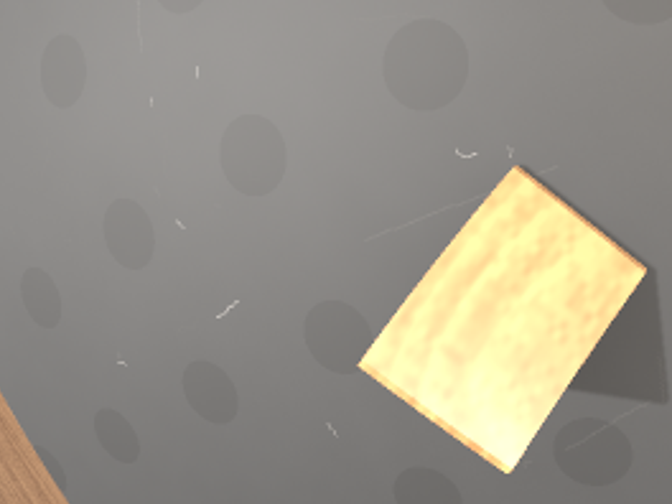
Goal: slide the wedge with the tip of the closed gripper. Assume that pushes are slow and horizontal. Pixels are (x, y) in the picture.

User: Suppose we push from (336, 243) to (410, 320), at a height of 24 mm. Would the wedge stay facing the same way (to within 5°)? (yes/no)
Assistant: no
